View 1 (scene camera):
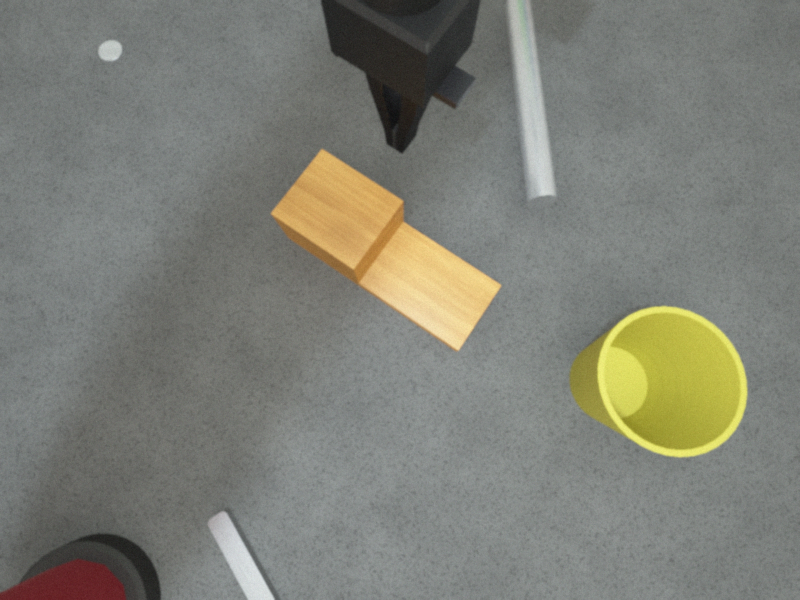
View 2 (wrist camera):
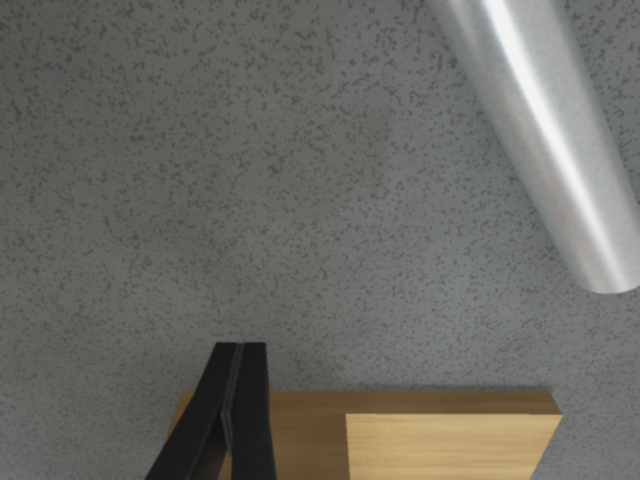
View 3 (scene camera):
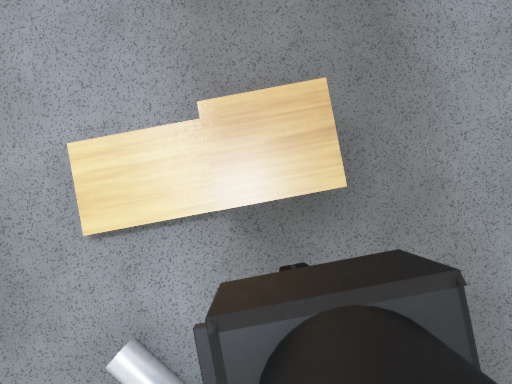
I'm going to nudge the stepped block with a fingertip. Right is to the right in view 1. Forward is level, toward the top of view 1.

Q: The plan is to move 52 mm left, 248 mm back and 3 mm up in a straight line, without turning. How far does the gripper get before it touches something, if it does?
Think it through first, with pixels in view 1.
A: Path of the gripper's tip: [401, 139] to [320, 488]
Height above the table: 28 mm to 31 mm
After 42 mm, a finger hits the stepped block at [384, 188].
Answer: About 42 mm
